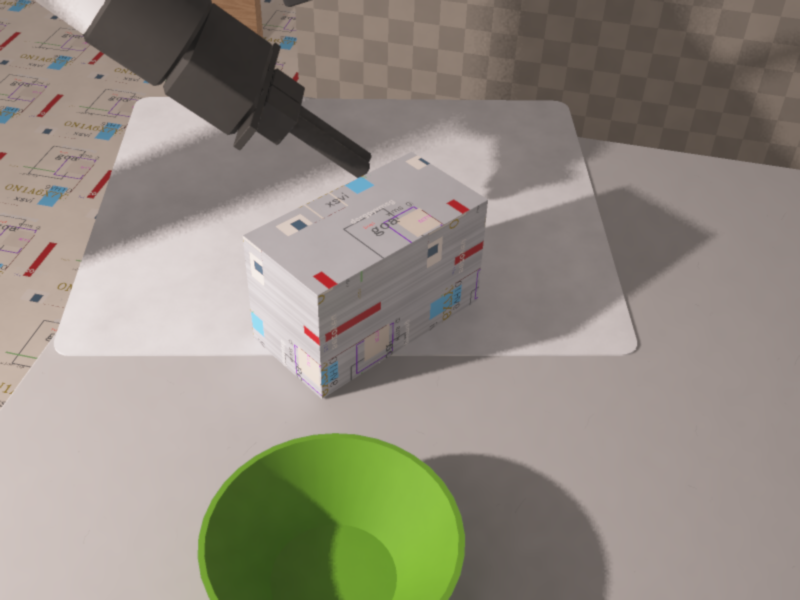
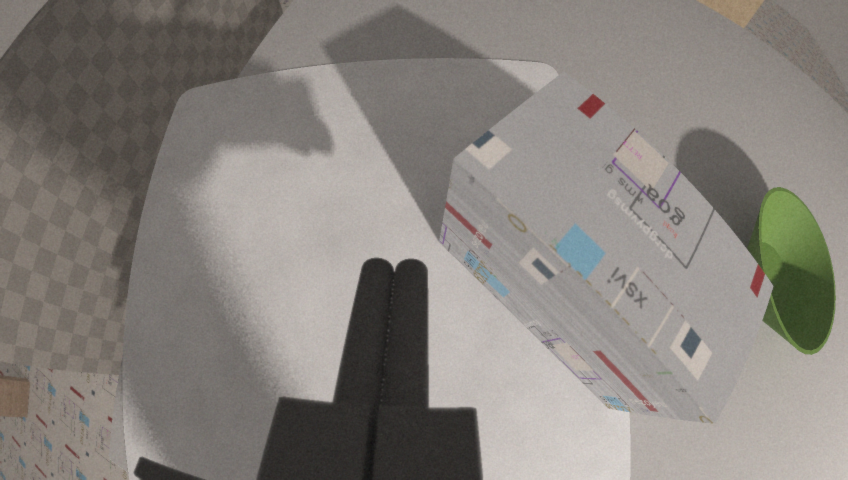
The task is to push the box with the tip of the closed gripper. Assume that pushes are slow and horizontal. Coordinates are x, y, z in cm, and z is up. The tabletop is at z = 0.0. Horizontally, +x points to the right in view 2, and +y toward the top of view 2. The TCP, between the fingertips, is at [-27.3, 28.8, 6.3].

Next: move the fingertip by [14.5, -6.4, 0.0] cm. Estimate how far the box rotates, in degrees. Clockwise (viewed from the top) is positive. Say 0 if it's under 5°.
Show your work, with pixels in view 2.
The push goes from [394, 270] to [698, 391].
In view 2, it goes mostly right.
The center of mass is at [601, 263]. Projected to the push's height, it's at [617, 253].
The push's line passes below the center of mass.
Pushing right, below the center of mass, turns it counterclockwise.
Answer: -13
